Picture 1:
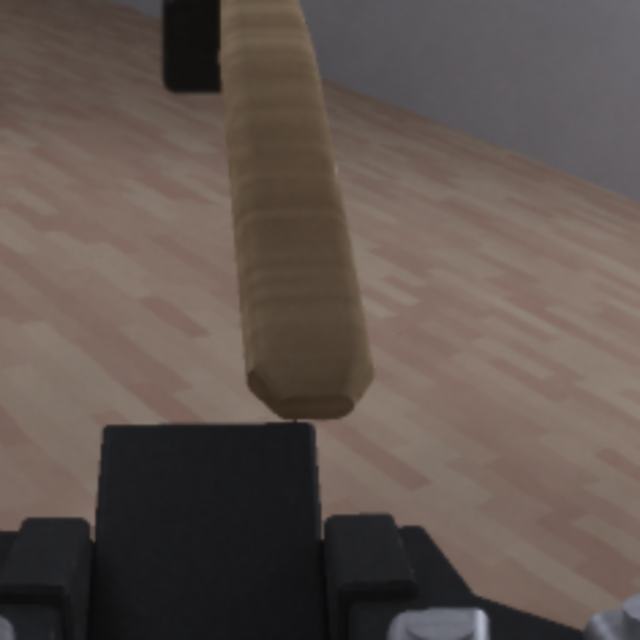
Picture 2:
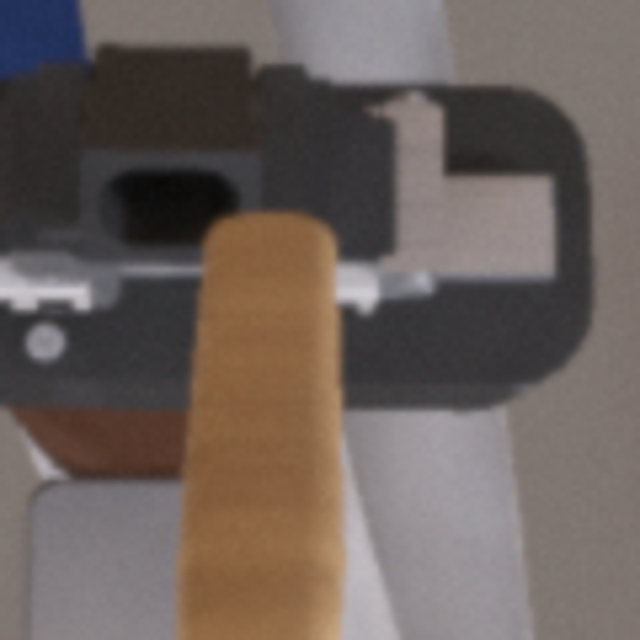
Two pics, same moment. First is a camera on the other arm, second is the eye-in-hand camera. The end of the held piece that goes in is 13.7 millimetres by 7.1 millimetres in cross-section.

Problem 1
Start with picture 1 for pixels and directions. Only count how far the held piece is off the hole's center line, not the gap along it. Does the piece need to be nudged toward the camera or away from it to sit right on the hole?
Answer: Toward it
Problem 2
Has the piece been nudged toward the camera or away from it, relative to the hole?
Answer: Away from it
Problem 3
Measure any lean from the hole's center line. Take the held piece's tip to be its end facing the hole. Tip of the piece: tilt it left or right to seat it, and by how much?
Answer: Left by 3°
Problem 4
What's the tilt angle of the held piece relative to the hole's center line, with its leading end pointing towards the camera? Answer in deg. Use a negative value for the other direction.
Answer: -3
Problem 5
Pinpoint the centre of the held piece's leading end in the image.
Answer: [315, 408]
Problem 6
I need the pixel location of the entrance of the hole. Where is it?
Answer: [210, 467]
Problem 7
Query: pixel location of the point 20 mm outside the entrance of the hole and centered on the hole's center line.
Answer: [211, 321]
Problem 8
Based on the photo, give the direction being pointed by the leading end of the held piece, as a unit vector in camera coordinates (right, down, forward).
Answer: [0.08, 0.70, -0.71]
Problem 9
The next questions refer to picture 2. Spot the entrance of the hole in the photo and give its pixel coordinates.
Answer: [170, 208]
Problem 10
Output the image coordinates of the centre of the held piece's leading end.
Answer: [270, 231]
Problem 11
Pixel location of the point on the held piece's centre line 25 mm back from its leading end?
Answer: [267, 344]
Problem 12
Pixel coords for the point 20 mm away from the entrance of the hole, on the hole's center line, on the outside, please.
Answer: [169, 282]
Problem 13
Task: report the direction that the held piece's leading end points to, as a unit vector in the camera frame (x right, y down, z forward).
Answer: [0.01, -0.33, 0.94]
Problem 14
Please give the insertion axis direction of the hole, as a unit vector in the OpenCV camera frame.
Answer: [-0.04, -0.28, 0.96]
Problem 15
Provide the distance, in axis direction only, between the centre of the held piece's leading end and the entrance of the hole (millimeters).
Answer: 7.9
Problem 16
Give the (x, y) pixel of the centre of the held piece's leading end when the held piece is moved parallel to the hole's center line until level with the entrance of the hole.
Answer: [267, 203]
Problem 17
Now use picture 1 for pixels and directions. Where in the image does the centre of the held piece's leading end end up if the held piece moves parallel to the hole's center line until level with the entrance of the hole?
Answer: [319, 469]
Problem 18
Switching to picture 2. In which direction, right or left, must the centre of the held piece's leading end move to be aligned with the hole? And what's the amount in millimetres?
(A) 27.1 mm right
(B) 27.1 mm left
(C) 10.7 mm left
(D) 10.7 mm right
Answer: C
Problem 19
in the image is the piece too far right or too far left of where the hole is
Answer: too far right
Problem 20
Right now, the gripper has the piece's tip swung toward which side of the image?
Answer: Right
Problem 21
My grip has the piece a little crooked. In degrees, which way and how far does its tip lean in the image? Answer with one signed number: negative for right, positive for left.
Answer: -3°
